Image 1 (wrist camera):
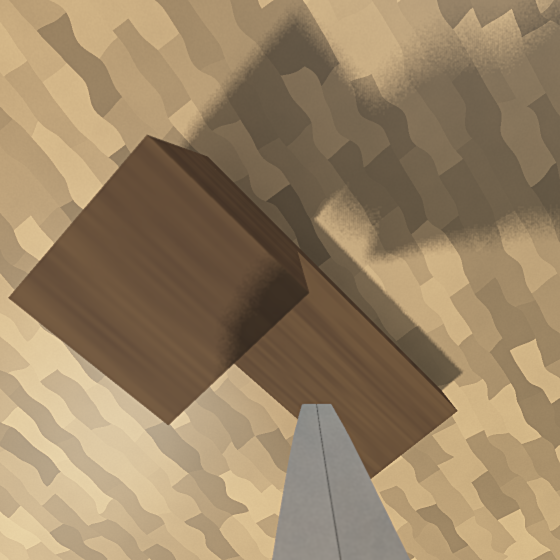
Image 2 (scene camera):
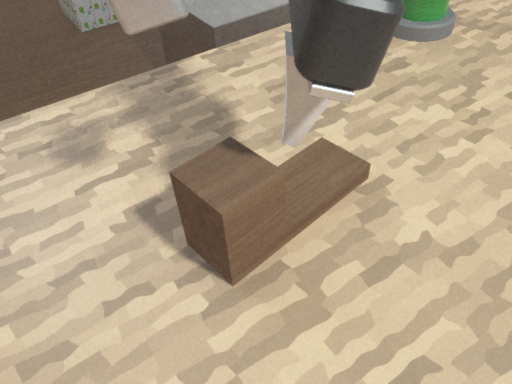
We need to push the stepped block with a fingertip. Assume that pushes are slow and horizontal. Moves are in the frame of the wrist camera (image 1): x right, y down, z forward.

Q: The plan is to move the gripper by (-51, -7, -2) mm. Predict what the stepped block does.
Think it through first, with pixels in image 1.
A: The push goes from (315, 415) to (138, 392).
In image 1, it goes mostly left.
The center of mass is at (244, 302). Projected to the push's height, it's at (233, 342).
The push's line passes below the center of mass.
Pushing left, below the center of mass, turns it clockwise.
Answer: It slides, and turns clockwise by about 15° (seen from above).
